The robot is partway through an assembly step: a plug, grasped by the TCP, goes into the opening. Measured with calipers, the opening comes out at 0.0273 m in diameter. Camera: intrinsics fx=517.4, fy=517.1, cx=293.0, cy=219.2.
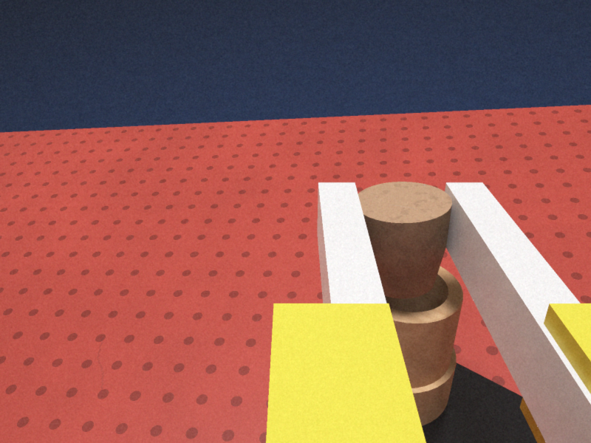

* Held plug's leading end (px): [400, 279]
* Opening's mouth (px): [406, 285]
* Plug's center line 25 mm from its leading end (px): [401, 207]
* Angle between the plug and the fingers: 90°
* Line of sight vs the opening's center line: 54°
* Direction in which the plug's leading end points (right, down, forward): [0.08, 0.89, 0.46]
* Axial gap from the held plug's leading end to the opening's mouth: 7.3 mm
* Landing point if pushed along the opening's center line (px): [398, 297]
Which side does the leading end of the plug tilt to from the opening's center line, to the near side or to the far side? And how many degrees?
Near side, 1°
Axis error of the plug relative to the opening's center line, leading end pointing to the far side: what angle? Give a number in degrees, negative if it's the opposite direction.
-1
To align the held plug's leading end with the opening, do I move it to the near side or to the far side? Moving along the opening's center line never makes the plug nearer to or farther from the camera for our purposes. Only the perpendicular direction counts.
Far side
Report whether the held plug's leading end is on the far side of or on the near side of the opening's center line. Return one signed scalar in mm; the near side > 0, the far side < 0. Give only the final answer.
+7.1
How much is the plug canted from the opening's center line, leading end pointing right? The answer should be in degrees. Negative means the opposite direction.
+5
